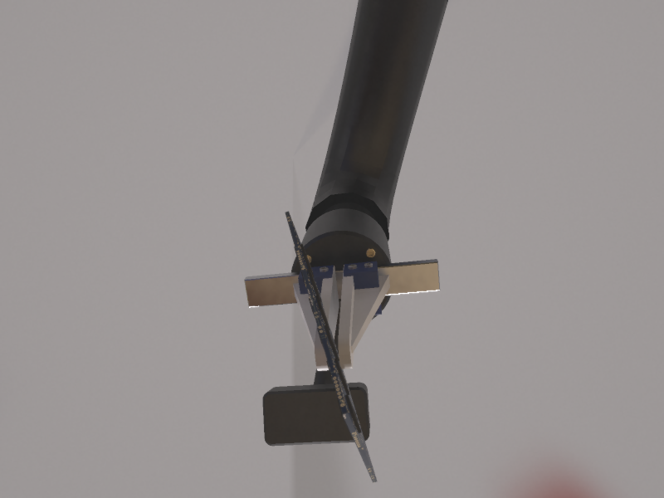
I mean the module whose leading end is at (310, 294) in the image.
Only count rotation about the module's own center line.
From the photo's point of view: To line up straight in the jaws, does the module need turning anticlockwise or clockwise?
clockwise

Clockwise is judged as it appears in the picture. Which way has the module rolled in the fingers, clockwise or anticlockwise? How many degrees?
anticlockwise, 13 deg

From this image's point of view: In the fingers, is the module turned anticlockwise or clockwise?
anticlockwise

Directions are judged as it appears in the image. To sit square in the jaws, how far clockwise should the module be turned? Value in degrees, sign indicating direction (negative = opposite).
13
